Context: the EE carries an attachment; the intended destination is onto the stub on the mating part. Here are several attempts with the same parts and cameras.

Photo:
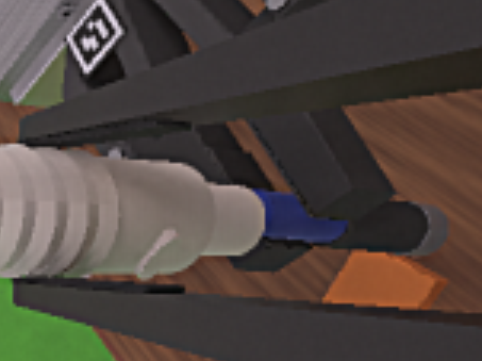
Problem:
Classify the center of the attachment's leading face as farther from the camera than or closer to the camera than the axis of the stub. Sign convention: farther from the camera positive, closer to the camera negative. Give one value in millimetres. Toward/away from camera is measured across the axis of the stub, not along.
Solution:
-1.2
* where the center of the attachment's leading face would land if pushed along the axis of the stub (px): [253, 223]
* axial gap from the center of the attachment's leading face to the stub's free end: 6.1 mm

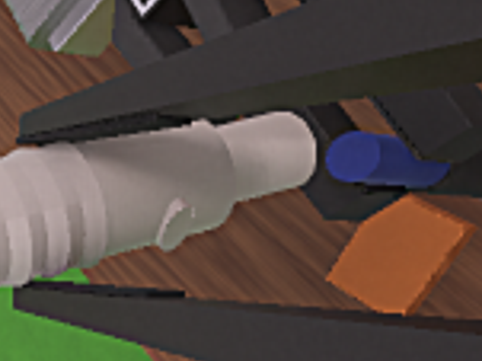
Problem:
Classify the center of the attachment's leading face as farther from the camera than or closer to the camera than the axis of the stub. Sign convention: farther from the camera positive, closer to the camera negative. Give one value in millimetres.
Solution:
+1.7
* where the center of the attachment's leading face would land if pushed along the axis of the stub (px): [343, 154]
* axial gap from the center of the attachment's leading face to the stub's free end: 17.1 mm

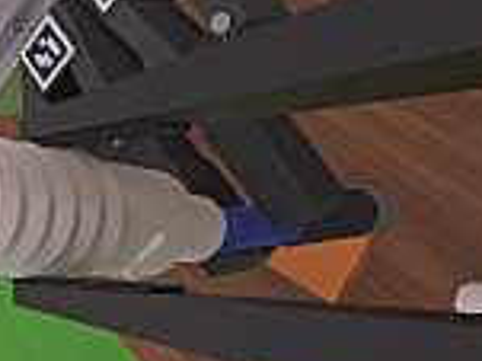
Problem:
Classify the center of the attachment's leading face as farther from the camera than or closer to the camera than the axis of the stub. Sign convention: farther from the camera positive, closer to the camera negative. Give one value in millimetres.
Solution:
-0.9
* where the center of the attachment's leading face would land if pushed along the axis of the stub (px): [222, 225]
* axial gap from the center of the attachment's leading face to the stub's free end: 9.7 mm

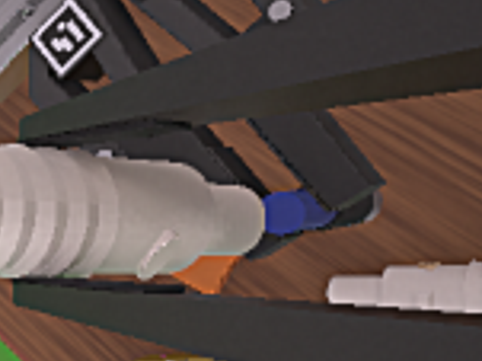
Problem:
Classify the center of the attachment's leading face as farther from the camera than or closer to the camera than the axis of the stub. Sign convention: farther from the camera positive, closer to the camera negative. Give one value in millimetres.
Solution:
+0.1
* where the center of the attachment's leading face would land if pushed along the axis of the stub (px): [279, 213]
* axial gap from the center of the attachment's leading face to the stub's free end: 26.8 mm

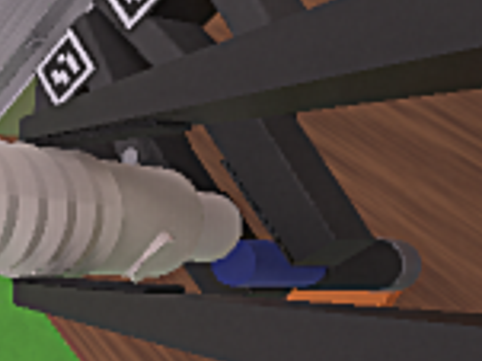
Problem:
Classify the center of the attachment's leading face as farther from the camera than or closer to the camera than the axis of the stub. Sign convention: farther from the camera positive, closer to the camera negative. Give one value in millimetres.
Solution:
+5.6
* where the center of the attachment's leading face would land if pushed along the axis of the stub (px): [210, 227]
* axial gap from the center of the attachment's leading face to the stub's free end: 0.7 mm

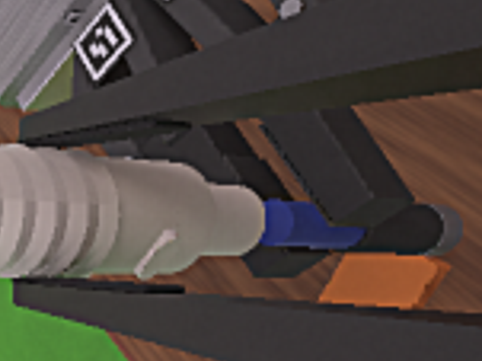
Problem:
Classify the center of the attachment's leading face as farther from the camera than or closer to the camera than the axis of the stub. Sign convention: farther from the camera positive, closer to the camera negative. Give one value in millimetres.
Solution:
0.0
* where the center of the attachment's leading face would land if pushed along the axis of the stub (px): [270, 222]
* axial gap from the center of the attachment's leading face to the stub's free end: 11.3 mm

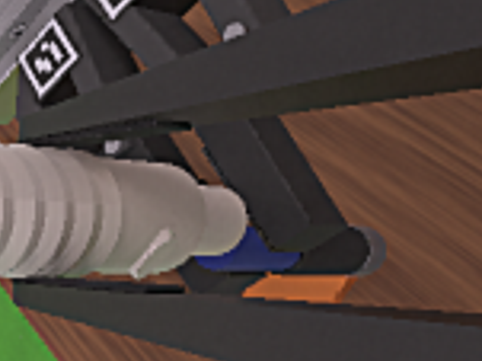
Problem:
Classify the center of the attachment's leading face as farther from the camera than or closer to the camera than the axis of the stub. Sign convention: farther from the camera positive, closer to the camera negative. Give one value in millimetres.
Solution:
-0.4
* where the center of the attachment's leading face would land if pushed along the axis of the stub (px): [217, 221]
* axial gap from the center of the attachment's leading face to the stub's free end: 1.5 mm

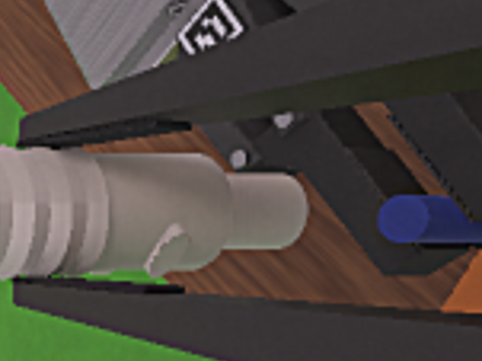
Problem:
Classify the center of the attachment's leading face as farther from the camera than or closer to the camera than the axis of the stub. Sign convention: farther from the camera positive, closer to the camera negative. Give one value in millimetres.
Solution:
+1.8
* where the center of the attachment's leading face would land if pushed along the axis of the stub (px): [393, 214]
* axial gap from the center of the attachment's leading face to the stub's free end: 30.0 mm
